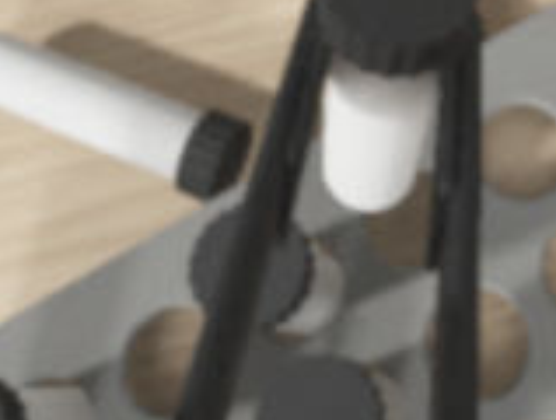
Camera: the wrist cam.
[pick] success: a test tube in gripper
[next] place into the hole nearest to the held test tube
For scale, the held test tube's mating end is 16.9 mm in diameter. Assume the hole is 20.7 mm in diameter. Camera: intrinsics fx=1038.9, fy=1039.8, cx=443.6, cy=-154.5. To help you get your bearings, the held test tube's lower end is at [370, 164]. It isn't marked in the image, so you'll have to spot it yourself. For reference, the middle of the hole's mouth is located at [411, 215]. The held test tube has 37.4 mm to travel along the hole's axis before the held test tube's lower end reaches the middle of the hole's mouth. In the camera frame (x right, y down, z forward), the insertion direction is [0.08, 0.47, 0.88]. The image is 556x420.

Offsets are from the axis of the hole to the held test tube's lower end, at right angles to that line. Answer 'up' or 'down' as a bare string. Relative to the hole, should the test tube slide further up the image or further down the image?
down
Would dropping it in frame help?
Yes
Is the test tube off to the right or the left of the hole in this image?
The left
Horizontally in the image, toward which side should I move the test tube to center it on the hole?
The right.
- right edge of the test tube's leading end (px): [411, 166]
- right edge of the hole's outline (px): [459, 215]
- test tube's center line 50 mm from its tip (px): [389, 47]
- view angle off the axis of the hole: 10°
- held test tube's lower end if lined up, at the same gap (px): [389, 184]
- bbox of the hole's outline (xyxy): [363, 166, 459, 267]
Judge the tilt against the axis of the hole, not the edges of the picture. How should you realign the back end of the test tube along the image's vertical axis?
Tilt it down
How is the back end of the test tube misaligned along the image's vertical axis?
Tilted up
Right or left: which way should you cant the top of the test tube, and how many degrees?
Left, 11 degrees
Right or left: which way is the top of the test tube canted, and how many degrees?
Right, 11 degrees
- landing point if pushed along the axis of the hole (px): [395, 198]
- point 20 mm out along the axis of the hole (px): [400, 200]
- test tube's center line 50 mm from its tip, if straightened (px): [320, 95]
